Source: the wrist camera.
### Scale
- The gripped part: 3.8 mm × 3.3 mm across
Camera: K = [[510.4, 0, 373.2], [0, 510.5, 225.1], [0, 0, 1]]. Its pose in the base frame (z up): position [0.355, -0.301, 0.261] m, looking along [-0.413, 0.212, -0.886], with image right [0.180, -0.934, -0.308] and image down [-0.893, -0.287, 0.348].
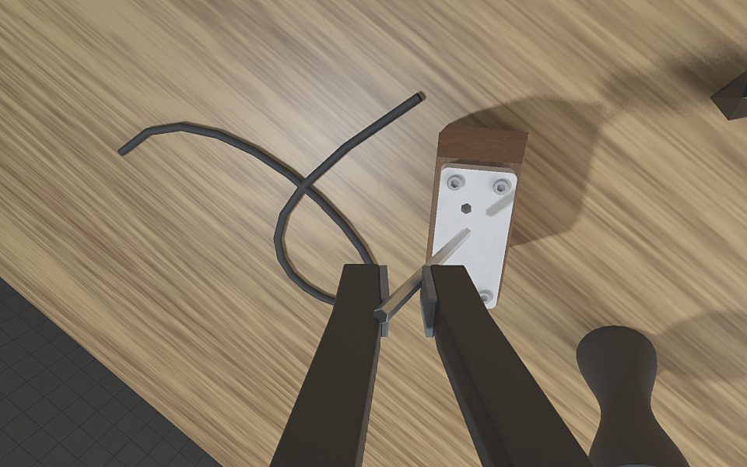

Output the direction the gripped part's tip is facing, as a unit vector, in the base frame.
[-0.12, -0.11, -0.99]
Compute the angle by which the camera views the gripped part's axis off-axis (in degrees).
18.2 degrees
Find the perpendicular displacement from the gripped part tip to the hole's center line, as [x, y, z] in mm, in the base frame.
[4.3, 0.6, 0.0]
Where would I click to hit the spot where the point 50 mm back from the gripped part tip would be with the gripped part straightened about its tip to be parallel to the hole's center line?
(472, 302)
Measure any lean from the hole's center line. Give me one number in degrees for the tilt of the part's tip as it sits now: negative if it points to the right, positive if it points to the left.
-13.8°
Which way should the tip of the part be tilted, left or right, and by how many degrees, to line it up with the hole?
Left, 13.8 degrees
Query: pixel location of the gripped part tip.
(466, 232)
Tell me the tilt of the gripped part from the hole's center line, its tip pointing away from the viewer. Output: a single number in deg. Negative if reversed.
10.9
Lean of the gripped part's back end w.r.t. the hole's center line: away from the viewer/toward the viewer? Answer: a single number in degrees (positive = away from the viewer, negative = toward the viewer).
-10.9
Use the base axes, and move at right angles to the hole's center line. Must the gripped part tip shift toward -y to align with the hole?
No
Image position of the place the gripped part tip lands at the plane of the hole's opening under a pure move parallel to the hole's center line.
(465, 219)
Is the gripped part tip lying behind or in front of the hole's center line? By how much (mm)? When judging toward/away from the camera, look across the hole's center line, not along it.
Behind, 4.3 mm
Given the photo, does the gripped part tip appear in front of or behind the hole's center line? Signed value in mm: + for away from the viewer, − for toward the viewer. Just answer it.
4.3
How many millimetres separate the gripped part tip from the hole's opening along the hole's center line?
13.3 mm
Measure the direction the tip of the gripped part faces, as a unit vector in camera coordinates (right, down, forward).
[0.39, -0.21, 0.90]
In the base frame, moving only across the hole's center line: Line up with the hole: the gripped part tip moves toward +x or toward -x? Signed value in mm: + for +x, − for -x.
4.3
